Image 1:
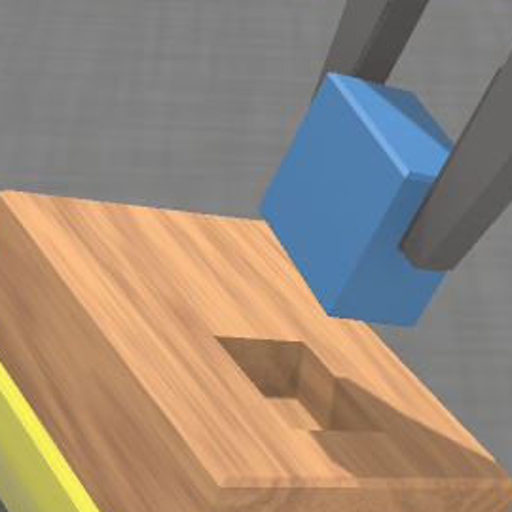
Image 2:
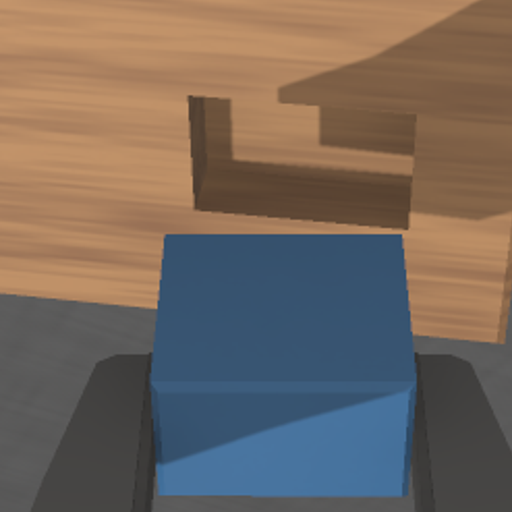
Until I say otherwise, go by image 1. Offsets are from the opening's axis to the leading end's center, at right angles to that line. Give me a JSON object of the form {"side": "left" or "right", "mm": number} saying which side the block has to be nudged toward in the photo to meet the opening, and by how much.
{"side": "right", "mm": 1}

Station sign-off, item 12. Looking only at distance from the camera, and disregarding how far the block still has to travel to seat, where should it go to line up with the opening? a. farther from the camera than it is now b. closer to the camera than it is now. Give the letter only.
a

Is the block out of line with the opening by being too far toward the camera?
Yes

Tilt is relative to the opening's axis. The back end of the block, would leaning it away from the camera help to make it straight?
Yes

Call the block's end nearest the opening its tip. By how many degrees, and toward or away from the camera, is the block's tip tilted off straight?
5 degrees, away from the camera.

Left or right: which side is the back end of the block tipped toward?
Right

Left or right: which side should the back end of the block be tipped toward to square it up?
Left

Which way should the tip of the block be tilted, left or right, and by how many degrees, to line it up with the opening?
Right, 8 degrees
